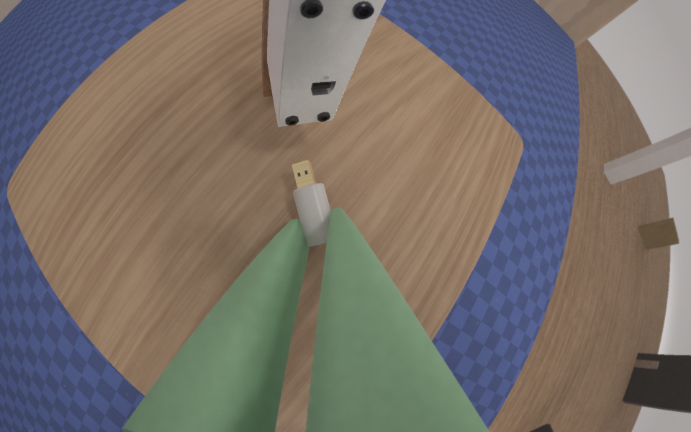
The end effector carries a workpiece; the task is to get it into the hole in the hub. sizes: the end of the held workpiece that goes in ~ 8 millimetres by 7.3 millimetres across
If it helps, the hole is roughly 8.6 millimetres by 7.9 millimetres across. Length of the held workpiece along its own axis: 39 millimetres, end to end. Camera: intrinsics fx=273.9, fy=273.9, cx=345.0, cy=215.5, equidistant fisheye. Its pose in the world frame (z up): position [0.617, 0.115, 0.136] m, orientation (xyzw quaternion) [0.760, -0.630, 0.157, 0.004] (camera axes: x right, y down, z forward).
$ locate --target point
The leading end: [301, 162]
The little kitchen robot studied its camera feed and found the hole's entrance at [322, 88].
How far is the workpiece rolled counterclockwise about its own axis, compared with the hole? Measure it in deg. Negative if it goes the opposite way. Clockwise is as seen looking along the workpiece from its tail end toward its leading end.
23

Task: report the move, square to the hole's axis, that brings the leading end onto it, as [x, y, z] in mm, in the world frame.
[2.2, -5.1, 41.2]

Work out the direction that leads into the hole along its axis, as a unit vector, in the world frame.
[0.92, 0.40, 0.00]

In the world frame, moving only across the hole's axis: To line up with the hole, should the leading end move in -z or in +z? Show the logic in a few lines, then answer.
Move right ≈ 15.0 mm, along [0.39, -0.89, 0.23]
Move away from the camera ≈ -38.7 mm, along [0.09, -0.21, -0.97]
z: 15.0 × 0.23 + -38.7 × -0.97 = 41.0 mm
Answer: +z

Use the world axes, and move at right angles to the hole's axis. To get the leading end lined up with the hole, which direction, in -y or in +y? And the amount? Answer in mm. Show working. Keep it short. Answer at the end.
Move right ≈ 15.0 mm, along [0.39, -0.89, 0.23]
Move away from the camera ≈ -38.7 mm, along [0.09, -0.21, -0.97]
y: 15.0 × -0.89 + -38.7 × -0.21 = -5.2 mm
Answer: -y, 5.2 mm

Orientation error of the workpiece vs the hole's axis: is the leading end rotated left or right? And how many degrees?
Left, 1 degree

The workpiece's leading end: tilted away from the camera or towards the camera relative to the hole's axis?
Towards

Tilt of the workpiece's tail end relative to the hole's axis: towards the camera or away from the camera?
Away

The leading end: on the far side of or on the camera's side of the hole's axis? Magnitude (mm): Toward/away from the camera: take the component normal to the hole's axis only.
Far side, 38.7 mm

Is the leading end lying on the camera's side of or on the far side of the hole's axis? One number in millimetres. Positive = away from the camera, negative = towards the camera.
38.7

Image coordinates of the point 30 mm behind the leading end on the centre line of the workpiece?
[318, 224]

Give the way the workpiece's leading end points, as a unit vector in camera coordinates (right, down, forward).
[-0.26, -0.97, -0.01]

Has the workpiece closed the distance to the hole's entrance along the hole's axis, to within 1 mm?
No

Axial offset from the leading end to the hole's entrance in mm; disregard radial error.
11.6 mm

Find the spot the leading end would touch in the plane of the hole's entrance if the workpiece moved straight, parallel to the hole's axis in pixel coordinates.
[297, 141]

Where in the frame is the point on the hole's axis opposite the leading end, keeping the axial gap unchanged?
[329, 115]
